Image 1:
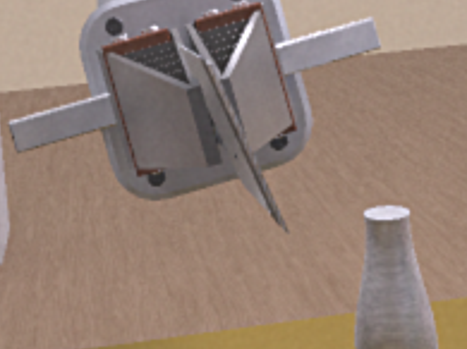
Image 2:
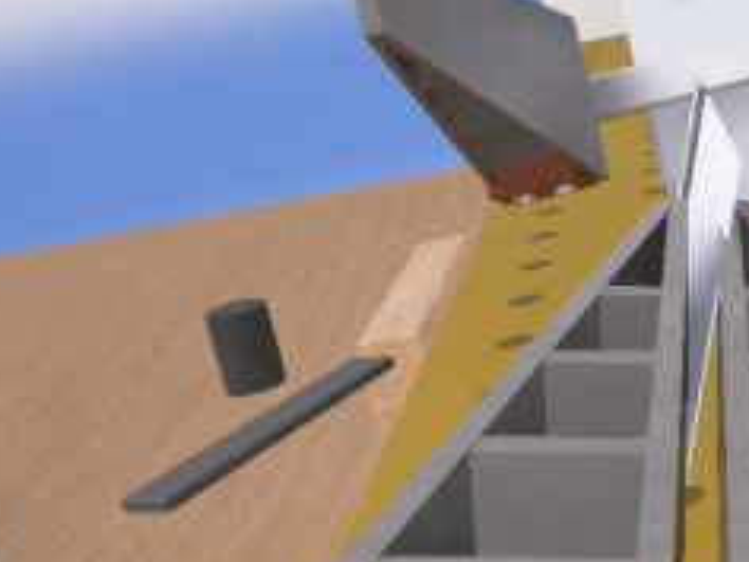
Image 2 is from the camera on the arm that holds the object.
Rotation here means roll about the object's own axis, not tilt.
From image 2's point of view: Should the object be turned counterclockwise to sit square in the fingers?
yes
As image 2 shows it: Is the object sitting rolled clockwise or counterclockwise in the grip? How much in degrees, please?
9° clockwise
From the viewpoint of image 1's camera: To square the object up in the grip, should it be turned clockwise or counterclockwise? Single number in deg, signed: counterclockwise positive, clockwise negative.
-9
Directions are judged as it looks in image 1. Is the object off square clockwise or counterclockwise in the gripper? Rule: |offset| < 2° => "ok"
counterclockwise
